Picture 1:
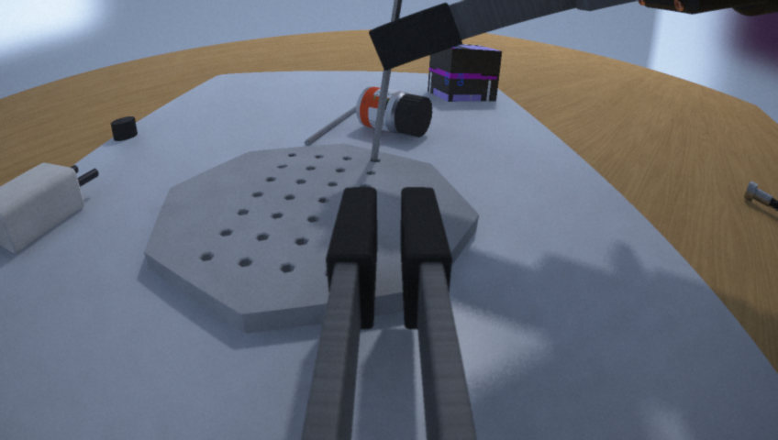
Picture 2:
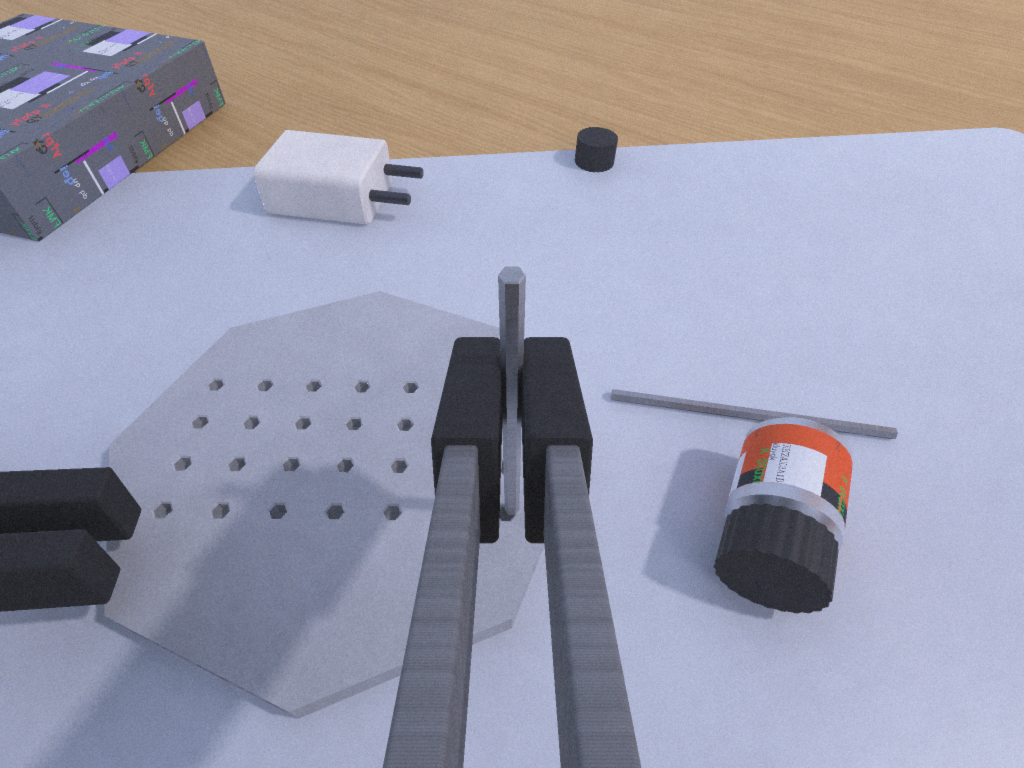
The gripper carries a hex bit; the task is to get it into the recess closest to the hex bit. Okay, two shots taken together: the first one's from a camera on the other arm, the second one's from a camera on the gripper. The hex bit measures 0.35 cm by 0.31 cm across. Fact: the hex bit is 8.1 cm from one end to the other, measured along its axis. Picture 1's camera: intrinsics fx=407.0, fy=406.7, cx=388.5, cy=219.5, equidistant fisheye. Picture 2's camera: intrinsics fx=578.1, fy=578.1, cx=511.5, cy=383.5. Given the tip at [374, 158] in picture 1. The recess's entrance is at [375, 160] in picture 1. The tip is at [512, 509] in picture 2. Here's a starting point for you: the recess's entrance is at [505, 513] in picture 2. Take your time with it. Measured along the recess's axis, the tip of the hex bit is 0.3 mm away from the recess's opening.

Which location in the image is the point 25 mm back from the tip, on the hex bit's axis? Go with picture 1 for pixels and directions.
[381, 105]

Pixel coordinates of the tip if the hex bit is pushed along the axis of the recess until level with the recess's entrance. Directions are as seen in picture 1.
[374, 159]

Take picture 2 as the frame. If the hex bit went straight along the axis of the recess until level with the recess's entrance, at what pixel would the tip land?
[511, 510]

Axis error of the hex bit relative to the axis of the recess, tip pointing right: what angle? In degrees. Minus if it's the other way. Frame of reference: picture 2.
1

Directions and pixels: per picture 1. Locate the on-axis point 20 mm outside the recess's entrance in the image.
[376, 117]

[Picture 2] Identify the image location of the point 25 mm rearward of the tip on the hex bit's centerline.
[512, 464]

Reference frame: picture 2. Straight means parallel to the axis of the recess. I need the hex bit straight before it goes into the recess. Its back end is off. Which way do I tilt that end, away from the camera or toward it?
Away from the camera.

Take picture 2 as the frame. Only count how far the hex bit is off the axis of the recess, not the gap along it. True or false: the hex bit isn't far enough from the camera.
False

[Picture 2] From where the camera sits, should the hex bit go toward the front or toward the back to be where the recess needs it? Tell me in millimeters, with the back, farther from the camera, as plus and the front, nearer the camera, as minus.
-1 mm
